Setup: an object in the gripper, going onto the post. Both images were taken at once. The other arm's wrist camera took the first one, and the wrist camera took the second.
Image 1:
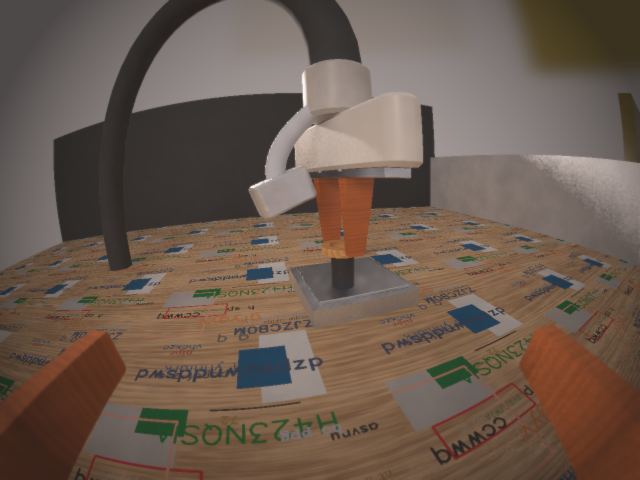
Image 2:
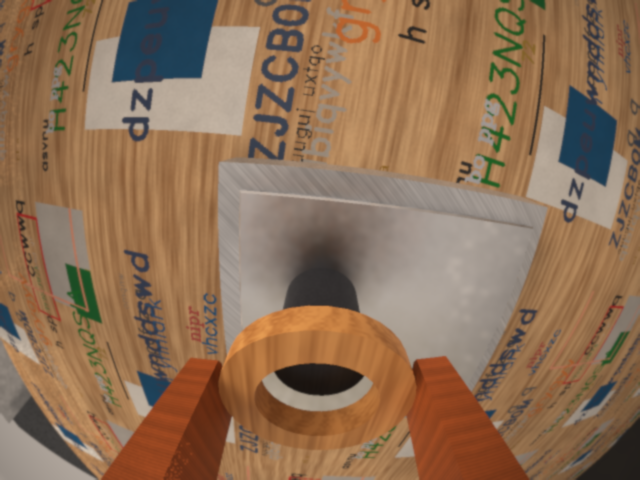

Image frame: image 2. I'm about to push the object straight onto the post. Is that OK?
Yes. It's lined up and straight, so slide it straight on.
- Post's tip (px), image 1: (342, 256)
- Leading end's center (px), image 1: (342, 252)
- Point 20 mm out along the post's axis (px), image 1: (342, 231)
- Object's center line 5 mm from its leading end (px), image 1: (342, 245)
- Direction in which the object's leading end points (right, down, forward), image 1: [0.04, 0.96, 0.26]
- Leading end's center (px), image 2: (317, 379)
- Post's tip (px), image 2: (320, 366)
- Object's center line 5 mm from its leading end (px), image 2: (317, 399)
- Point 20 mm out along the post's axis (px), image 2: (318, 456)
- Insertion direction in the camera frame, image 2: [0.01, -0.35, 0.94]
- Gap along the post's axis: 4 mm
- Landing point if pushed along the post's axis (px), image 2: (318, 365)
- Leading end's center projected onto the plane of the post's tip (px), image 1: (342, 256)

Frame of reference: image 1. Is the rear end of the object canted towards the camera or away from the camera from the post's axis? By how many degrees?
0°
